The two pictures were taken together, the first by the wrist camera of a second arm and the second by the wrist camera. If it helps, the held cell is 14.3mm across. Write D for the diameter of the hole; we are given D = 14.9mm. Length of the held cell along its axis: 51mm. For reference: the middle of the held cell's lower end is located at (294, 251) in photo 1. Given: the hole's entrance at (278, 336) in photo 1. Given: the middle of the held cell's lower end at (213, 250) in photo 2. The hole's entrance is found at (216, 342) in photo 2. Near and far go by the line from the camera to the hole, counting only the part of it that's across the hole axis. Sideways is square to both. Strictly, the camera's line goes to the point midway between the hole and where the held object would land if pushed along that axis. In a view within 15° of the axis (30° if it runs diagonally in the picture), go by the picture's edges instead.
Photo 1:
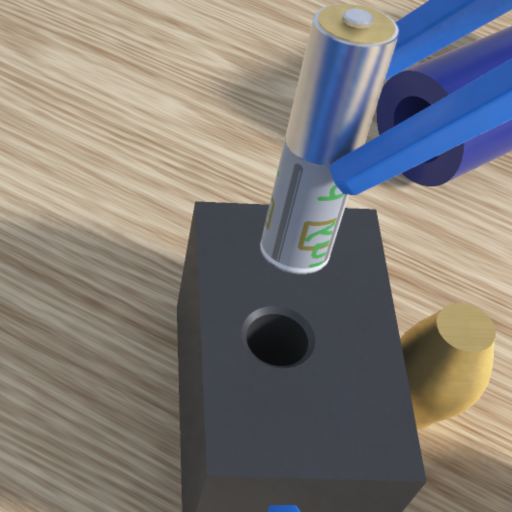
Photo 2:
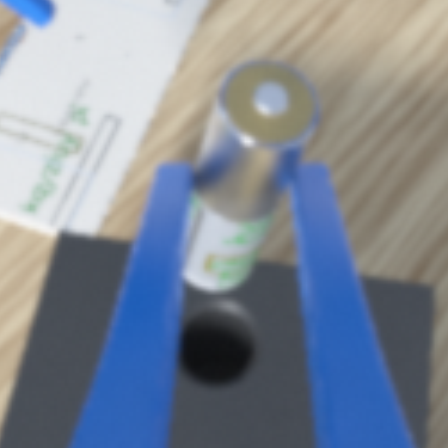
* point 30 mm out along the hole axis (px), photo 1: (306, 257)
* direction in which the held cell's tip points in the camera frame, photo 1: [-0.08, 0.68, 0.73]
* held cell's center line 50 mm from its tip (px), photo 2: (269, 101)
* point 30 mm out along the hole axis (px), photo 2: (213, 273)
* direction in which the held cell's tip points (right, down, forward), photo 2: [-0.18, 0.61, 0.77]
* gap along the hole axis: 32 mm
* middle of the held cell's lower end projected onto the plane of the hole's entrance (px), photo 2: (216, 327)
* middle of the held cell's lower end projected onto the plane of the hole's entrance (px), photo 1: (265, 337)
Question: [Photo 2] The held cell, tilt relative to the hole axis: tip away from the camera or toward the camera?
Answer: away
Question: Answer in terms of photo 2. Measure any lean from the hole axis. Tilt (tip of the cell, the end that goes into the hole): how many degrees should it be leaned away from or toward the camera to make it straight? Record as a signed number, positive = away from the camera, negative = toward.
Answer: -3.2°
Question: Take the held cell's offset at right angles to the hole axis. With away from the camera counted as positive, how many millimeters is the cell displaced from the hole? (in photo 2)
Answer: 3 mm
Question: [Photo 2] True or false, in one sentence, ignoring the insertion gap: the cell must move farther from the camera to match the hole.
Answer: False, it must not move farther from the camera.
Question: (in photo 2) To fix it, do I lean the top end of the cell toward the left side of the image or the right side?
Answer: Left side
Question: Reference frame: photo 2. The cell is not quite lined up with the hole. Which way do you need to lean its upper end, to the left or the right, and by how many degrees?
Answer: To the left, 9.9°
